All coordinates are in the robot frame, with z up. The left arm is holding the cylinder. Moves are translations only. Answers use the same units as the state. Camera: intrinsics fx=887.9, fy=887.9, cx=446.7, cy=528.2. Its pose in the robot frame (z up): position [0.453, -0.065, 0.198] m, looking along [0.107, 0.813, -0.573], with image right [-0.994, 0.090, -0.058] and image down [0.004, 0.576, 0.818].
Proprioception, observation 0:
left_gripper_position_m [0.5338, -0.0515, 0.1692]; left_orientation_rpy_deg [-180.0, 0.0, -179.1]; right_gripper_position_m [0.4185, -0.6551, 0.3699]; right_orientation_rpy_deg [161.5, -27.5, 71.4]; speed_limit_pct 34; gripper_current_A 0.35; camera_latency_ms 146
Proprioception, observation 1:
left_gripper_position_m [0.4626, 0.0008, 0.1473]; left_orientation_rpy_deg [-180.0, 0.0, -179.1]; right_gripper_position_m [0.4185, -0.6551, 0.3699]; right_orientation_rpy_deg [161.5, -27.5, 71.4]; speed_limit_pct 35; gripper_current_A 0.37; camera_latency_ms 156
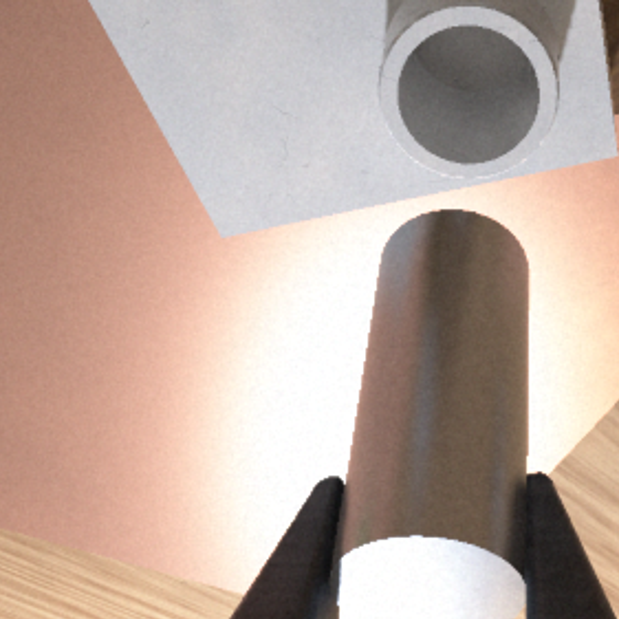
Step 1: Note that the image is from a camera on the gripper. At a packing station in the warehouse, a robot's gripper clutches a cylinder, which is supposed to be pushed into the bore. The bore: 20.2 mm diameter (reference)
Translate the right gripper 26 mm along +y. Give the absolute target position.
[0.4185, -0.6291, 0.3699]

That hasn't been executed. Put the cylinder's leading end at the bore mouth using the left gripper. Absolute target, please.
[0.4629, 0.0021, 0.1077]
